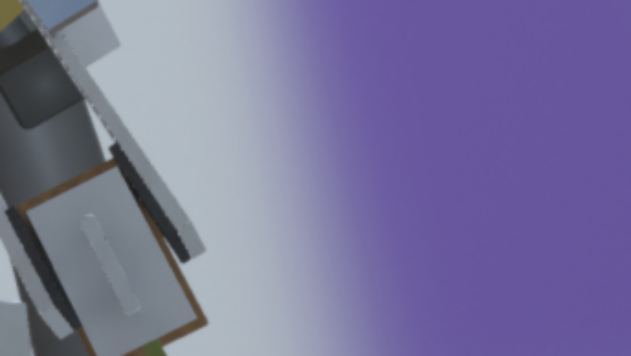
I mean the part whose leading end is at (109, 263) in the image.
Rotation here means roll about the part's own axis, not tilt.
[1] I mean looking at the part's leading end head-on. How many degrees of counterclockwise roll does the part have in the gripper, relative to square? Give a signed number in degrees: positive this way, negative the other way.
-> -5

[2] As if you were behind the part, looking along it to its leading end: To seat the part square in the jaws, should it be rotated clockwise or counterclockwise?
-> Clockwise

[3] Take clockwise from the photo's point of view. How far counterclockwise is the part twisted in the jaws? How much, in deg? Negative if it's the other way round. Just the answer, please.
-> -5

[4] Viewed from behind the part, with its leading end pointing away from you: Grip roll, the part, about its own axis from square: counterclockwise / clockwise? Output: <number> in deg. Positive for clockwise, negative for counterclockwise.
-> -5
